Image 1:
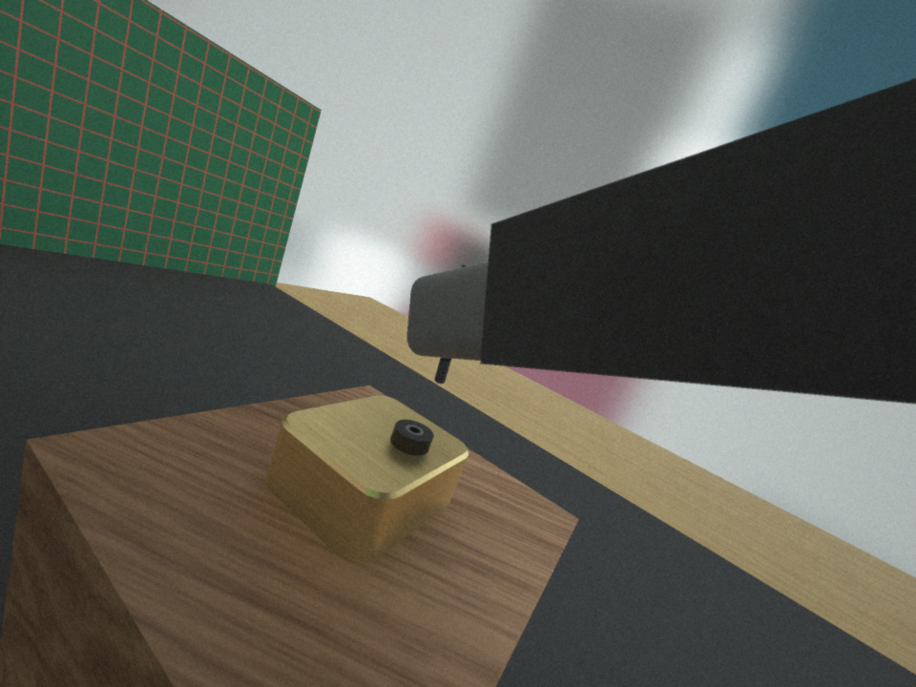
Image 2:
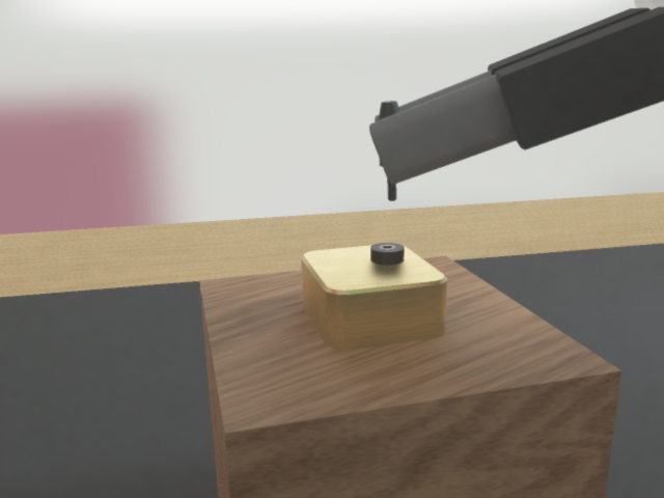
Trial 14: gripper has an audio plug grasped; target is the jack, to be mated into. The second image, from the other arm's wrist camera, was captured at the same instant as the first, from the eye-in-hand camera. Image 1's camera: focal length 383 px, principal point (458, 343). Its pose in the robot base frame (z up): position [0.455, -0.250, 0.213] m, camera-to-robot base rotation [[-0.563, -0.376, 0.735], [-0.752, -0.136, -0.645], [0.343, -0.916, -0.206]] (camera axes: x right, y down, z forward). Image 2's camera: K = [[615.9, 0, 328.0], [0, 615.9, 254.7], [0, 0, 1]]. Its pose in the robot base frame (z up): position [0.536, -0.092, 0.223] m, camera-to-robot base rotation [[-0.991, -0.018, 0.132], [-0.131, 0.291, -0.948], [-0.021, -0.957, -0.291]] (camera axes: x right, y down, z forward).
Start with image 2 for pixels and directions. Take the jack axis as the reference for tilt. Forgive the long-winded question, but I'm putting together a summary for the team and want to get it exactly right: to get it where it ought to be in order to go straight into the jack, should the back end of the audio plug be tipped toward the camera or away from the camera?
Away
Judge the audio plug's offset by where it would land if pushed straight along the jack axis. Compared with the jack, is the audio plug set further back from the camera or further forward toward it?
Further back
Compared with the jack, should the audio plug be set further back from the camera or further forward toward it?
Further forward
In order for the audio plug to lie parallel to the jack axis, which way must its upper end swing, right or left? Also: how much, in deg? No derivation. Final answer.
2° right
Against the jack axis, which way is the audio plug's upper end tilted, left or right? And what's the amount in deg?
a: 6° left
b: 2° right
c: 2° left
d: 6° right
c
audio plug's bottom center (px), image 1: (439, 382)
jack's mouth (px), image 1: (414, 430)
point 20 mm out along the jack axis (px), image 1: (434, 375)
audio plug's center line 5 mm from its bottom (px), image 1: (443, 367)
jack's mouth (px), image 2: (387, 247)
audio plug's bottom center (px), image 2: (392, 200)
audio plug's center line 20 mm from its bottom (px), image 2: (390, 148)
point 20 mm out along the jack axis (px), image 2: (387, 197)
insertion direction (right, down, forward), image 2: [0.02, 0.96, 0.29]
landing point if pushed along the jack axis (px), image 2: (391, 246)
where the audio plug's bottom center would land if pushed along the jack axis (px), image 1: (420, 432)
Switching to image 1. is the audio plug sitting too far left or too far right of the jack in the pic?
too far right
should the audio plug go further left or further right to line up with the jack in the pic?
further left
